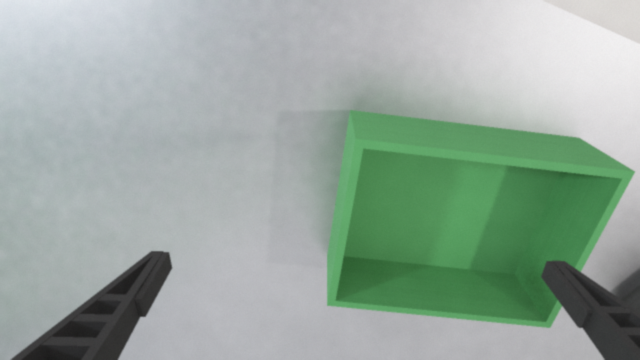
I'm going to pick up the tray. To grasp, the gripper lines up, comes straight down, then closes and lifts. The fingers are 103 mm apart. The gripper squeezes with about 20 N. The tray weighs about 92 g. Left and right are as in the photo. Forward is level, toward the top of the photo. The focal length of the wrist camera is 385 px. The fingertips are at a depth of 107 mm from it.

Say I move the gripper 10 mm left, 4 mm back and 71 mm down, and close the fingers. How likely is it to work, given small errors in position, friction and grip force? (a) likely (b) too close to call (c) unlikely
b
